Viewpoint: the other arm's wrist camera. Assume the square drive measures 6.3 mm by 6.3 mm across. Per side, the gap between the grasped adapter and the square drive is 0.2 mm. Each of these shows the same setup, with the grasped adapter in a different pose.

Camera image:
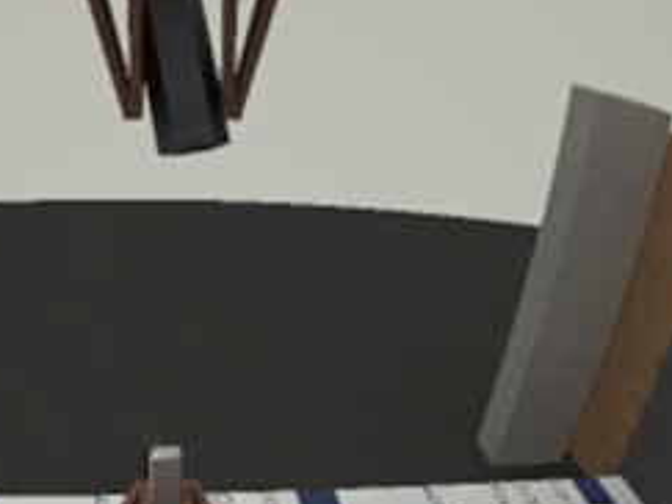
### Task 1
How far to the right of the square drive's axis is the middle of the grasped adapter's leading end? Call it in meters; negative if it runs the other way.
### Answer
0.0058

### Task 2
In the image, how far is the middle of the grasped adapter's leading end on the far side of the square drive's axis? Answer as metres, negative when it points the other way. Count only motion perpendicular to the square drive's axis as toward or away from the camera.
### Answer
0.0049

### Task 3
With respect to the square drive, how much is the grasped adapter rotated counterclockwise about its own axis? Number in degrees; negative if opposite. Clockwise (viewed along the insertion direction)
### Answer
0

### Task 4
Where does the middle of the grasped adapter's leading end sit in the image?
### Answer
(194, 149)

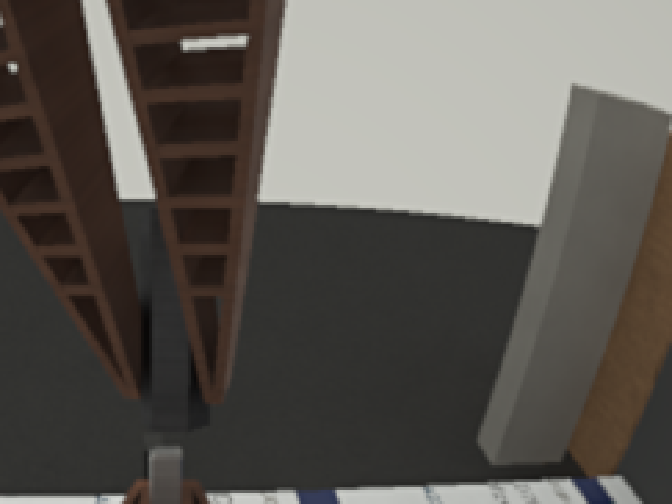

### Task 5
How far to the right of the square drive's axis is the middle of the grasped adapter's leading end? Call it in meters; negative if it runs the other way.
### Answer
0.0020

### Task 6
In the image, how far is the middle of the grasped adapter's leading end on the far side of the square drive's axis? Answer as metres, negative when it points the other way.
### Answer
0.0076

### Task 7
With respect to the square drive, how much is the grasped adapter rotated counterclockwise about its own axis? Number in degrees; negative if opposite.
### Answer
-9

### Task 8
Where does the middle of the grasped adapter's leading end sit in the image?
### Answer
(175, 424)

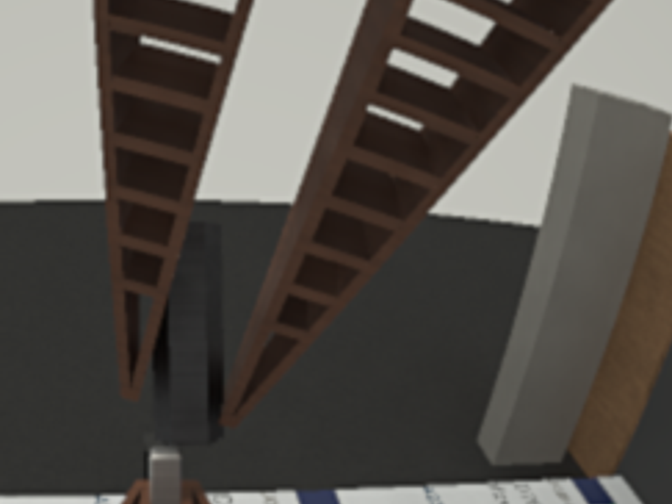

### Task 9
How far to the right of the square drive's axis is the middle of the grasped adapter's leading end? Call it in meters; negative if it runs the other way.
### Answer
0.0050

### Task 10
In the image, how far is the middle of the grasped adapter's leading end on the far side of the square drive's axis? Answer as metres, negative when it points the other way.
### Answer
0.0071

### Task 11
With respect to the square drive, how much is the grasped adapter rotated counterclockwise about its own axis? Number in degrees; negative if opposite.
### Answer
0

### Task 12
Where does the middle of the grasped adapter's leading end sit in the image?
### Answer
(189, 439)

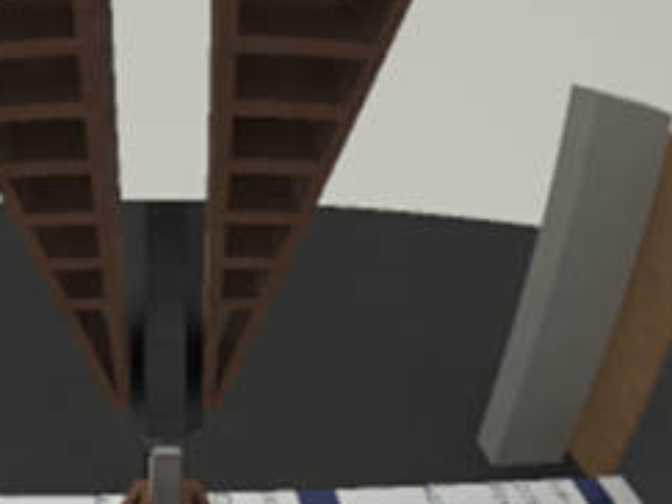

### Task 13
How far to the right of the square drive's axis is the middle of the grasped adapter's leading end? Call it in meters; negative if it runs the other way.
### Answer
0.0001

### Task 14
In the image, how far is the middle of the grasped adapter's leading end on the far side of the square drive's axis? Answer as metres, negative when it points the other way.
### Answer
0.0000

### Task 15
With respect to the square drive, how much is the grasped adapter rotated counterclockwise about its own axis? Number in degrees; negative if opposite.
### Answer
0

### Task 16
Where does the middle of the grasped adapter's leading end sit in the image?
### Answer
(166, 430)

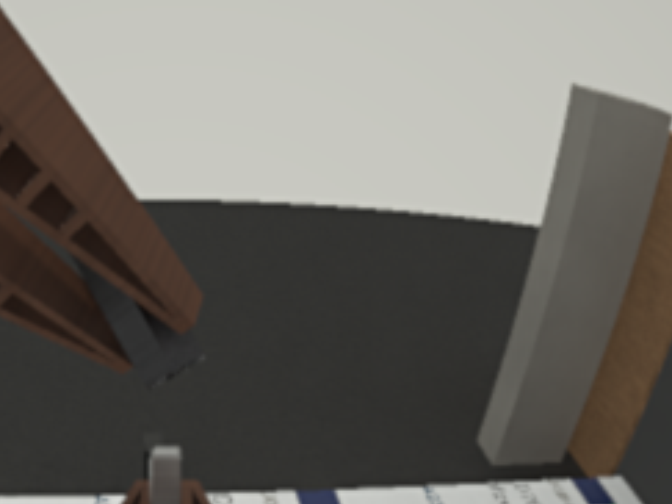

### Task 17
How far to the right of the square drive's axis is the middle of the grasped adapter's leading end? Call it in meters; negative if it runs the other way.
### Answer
0.0023

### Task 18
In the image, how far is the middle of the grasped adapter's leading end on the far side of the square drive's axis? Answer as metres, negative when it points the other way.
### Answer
-0.0005

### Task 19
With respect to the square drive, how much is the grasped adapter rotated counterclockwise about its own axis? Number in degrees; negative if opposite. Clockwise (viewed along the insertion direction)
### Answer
-30

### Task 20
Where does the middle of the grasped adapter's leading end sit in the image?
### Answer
(177, 372)

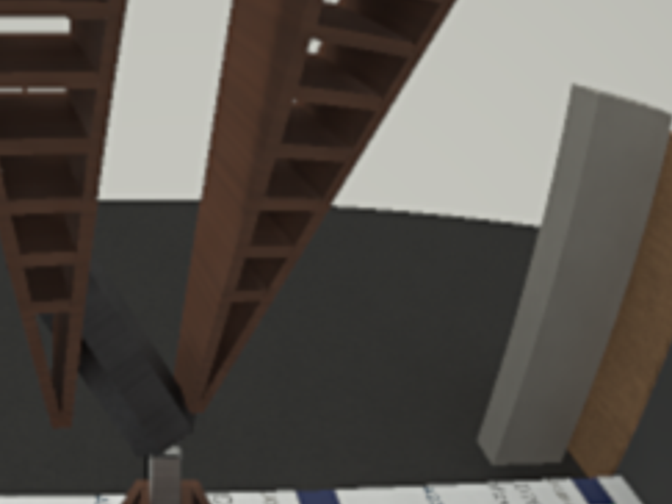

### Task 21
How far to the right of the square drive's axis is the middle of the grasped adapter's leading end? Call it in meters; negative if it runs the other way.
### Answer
0.0003

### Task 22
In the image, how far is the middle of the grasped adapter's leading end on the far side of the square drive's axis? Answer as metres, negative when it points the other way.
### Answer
-0.0033

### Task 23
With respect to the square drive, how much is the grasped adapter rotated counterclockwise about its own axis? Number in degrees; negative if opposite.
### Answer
20

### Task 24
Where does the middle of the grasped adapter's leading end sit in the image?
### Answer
(167, 435)

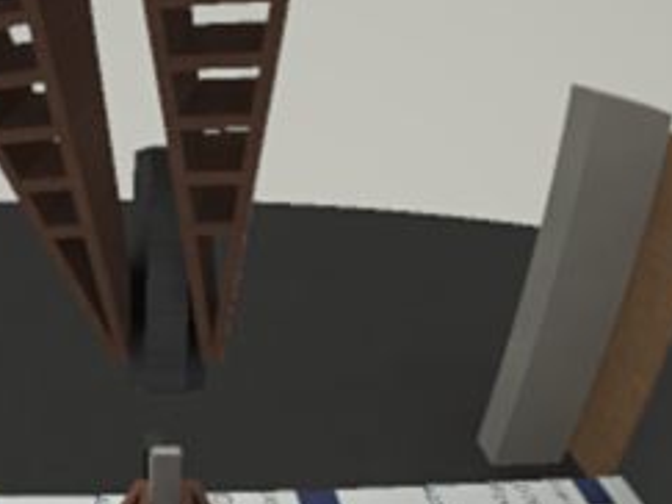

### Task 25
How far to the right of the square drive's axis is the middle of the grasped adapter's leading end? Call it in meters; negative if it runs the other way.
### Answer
0.0001

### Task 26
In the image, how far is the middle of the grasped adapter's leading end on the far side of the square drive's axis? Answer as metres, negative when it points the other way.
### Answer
-0.0049

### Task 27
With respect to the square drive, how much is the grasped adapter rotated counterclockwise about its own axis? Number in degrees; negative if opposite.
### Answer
-1

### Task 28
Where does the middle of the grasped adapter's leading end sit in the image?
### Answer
(166, 387)

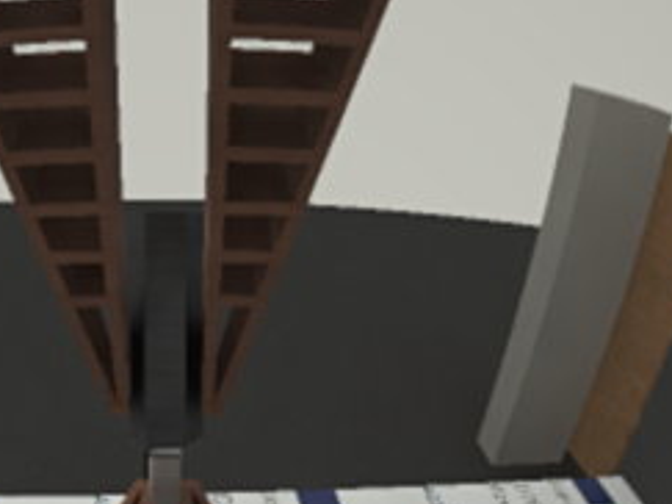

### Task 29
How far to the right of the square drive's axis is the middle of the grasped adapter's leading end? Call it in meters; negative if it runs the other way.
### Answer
0.0000

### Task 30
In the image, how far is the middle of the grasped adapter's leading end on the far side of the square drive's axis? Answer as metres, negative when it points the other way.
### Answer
0.0000

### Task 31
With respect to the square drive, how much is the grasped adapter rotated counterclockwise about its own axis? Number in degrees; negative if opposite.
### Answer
0

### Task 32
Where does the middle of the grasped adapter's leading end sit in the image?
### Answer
(166, 439)
